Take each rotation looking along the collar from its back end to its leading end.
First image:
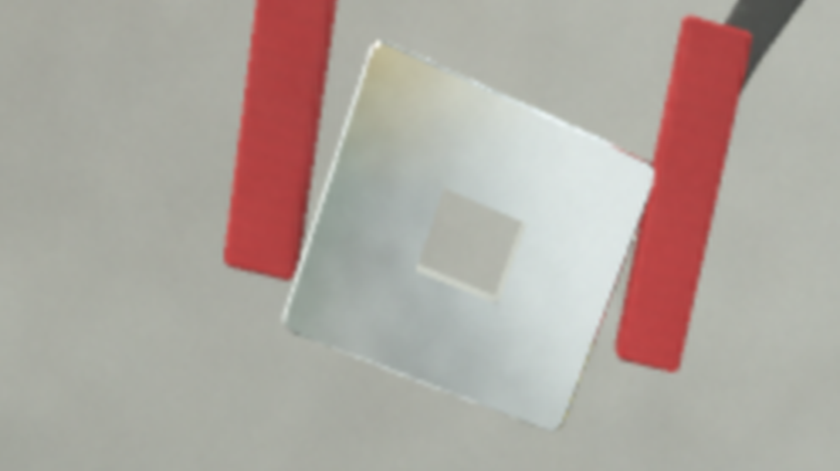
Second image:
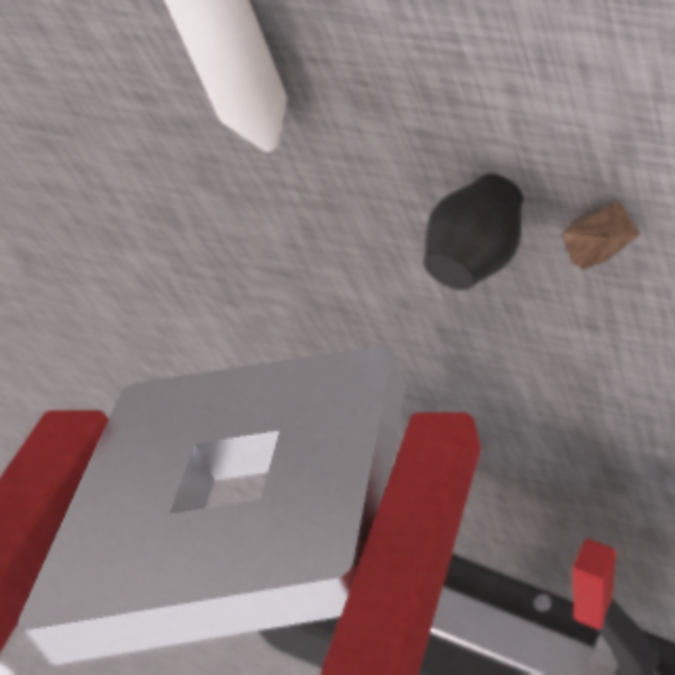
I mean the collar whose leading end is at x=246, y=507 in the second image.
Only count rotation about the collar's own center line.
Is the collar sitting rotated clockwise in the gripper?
no
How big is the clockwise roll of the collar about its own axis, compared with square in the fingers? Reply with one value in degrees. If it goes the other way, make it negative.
-9
